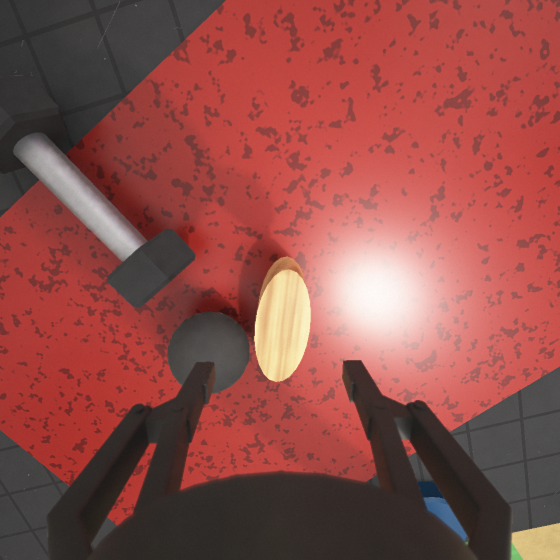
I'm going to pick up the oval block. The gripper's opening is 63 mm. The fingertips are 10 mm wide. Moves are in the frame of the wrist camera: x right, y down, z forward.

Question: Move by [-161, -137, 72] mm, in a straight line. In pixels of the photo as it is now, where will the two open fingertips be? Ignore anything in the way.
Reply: [8, 151] and [97, 150]

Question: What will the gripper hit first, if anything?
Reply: The dumbbell

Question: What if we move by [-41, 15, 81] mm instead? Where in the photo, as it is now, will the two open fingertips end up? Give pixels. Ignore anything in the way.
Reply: [181, 360] and [266, 359]

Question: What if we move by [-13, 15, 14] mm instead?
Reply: [197, 392] and [314, 390]

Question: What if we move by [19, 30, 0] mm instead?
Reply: [253, 431] and [379, 430]

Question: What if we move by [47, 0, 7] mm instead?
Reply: [308, 367] and [430, 365]

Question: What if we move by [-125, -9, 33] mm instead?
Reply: [15, 340] and [121, 339]

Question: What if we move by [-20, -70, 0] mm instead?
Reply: [174, 229] and [302, 228]

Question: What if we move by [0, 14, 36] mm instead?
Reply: [226, 377] and [331, 376]
